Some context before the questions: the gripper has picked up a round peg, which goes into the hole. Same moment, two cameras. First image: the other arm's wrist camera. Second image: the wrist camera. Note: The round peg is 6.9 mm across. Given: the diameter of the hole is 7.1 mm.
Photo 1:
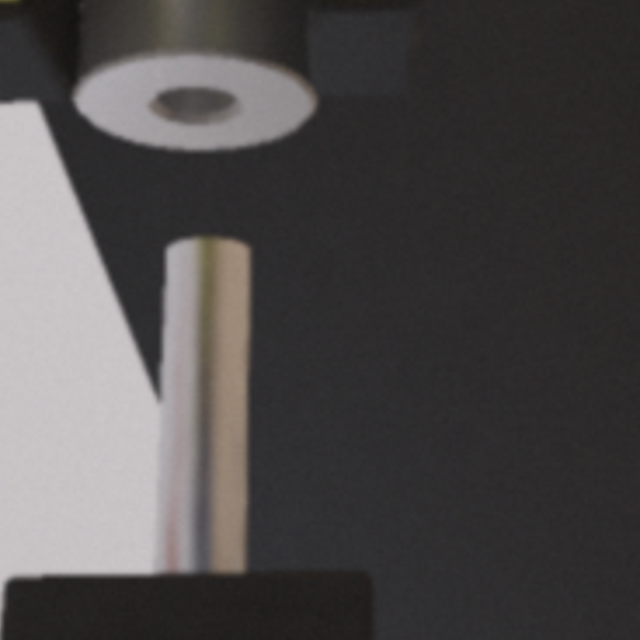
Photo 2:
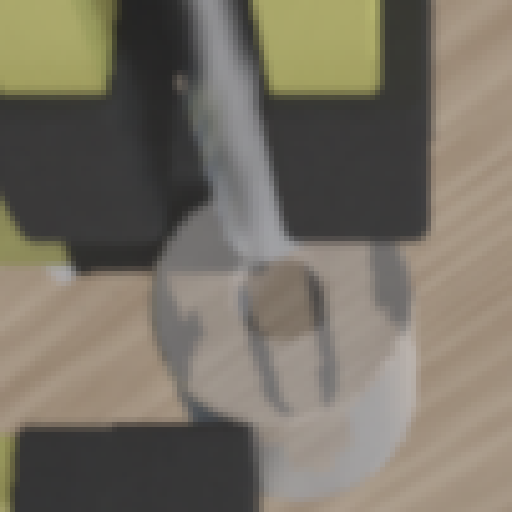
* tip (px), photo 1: (208, 251)
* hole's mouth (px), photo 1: (195, 106)
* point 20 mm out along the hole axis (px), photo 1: (187, 331)
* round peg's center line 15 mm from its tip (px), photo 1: (203, 437)
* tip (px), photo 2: (267, 218)
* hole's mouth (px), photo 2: (280, 295)
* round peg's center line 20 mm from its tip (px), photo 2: (242, 106)
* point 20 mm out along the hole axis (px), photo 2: (259, 203)
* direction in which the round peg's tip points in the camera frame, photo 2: [0.01, 0.45, 0.89]
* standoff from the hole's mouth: 13 mm
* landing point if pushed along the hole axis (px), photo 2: (280, 277)
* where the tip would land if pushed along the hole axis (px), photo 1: (212, 105)
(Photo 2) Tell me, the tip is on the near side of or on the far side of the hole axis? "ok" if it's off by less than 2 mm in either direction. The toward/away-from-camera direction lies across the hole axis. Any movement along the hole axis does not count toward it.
ok
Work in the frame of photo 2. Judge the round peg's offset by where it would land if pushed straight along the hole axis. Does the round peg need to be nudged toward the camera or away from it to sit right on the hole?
Toward it
